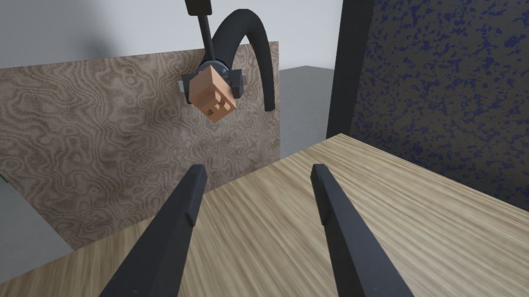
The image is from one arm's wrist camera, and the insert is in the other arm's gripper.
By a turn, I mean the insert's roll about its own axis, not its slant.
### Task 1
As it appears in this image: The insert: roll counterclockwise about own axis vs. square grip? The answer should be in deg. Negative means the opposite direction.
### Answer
31
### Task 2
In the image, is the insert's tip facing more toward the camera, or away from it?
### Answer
toward
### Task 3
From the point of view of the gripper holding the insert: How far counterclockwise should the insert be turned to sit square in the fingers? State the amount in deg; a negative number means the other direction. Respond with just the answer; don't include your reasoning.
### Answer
31
